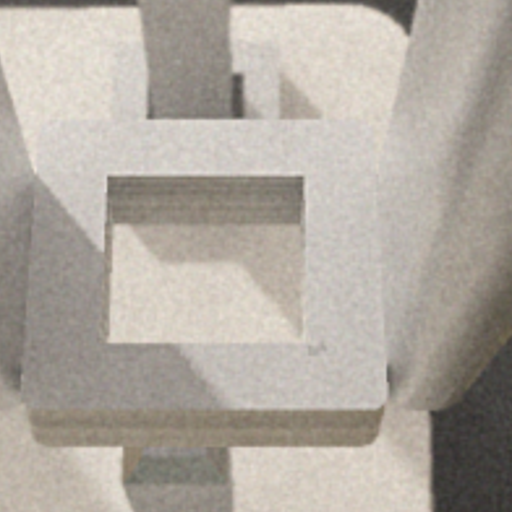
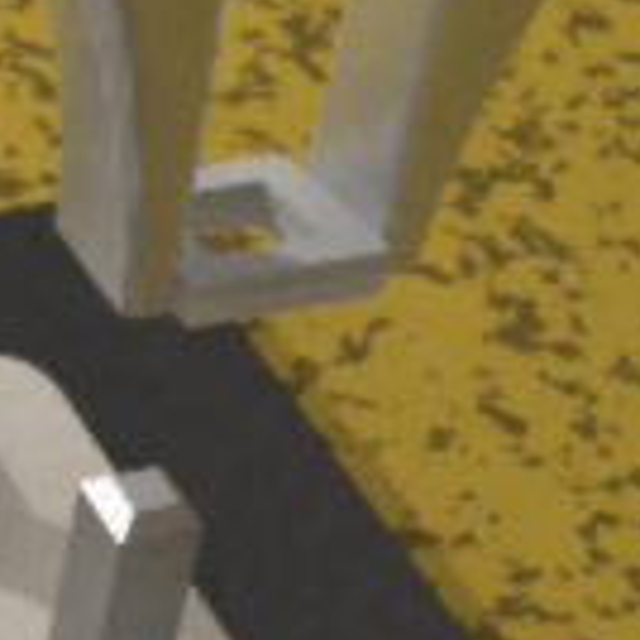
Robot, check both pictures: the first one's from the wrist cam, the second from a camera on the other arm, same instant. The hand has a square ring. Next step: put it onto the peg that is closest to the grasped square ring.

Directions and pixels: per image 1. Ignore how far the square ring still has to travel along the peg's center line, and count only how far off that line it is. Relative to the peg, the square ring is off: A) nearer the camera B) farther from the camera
A

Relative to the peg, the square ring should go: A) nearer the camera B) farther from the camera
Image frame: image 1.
B

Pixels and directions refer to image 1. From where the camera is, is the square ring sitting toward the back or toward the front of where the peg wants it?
front

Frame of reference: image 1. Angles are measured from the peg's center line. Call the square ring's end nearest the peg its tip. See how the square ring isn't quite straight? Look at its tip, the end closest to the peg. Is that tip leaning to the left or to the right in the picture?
Left

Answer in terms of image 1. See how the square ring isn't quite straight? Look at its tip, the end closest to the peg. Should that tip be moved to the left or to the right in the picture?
Right

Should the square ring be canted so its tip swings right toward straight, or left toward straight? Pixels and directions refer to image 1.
Right

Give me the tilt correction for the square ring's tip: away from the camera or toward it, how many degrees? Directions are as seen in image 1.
Away from the camera, 11°

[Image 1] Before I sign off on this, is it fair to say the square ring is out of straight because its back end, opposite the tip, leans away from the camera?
Yes

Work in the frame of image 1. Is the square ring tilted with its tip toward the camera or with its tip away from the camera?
It's tilted 11° with its tip toward the camera.

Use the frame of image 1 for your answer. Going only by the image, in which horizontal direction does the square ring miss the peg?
Rightward

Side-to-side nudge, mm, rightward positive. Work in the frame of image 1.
-3.2 mm
